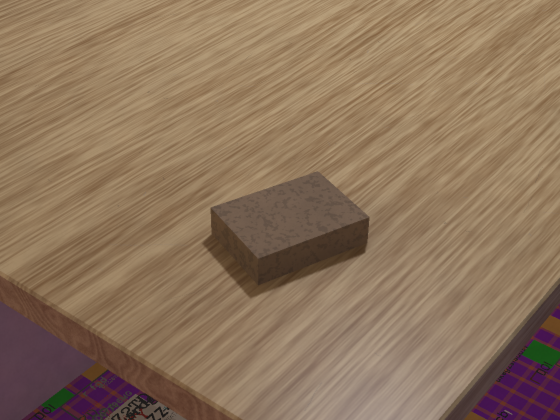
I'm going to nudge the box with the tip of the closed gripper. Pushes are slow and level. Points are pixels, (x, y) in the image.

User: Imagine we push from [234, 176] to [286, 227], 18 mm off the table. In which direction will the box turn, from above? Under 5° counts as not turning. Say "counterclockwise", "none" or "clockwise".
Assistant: counterclockwise
